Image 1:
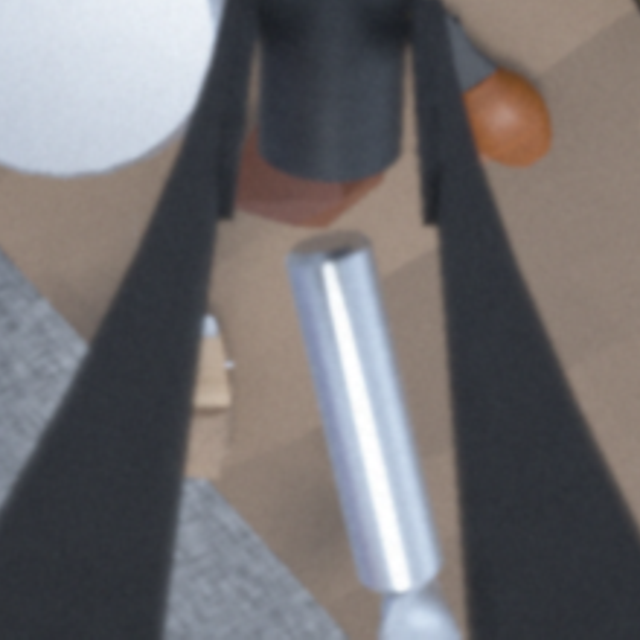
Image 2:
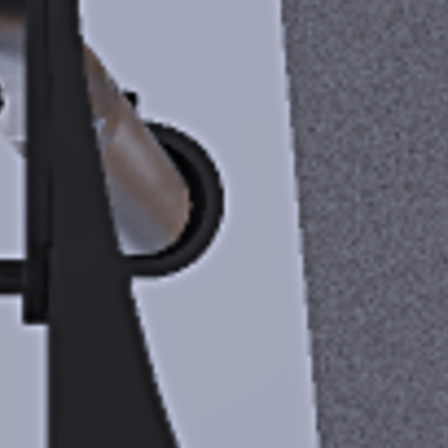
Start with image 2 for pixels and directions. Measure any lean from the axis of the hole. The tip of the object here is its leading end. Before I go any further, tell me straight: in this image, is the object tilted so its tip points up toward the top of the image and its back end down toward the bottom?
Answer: No

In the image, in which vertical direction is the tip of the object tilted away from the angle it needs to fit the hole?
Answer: Down

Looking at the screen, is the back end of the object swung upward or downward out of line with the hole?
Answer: upward

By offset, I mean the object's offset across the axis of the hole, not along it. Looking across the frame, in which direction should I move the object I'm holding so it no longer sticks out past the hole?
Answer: To the right.

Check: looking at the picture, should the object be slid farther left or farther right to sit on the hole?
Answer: Farther right

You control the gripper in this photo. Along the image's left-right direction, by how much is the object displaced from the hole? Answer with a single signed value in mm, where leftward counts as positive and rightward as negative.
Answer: +2 mm

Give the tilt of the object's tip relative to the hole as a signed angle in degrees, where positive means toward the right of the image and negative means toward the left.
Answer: +14°
